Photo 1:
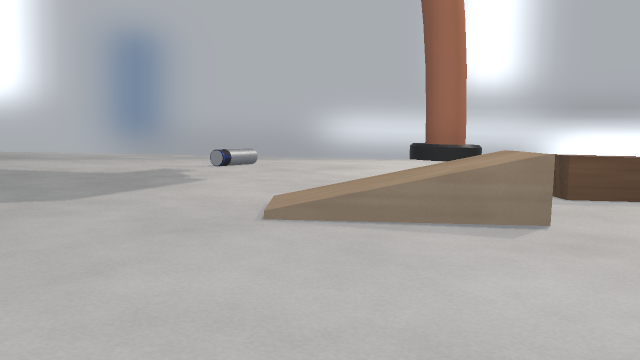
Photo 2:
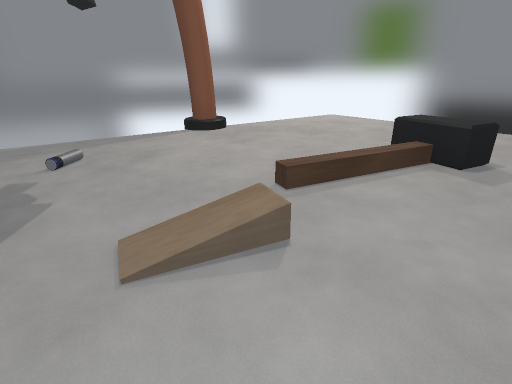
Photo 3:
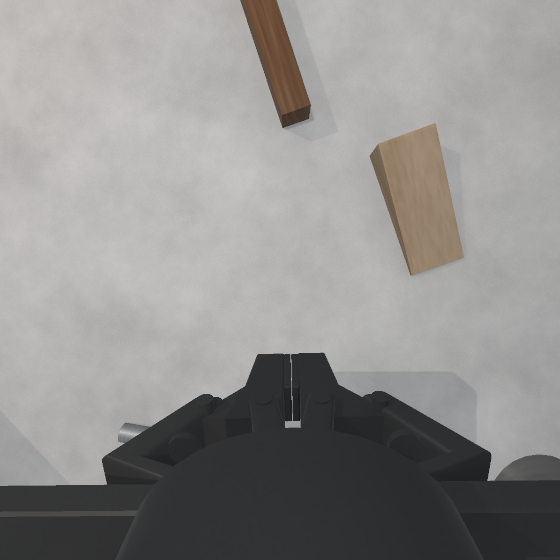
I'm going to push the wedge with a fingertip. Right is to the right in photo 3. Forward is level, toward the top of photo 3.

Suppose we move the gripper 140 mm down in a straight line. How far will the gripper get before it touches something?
All the way
